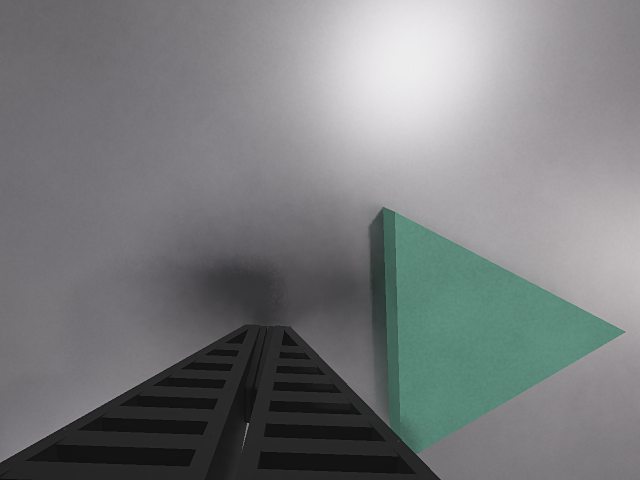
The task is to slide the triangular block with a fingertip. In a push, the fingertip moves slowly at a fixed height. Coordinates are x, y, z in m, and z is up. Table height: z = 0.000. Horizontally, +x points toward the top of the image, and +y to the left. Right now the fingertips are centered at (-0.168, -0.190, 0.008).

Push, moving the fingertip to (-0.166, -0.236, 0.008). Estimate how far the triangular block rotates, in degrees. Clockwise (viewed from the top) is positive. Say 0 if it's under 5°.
0

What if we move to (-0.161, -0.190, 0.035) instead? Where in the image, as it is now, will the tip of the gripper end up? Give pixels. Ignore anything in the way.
(249, 365)

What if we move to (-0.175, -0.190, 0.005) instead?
(269, 360)
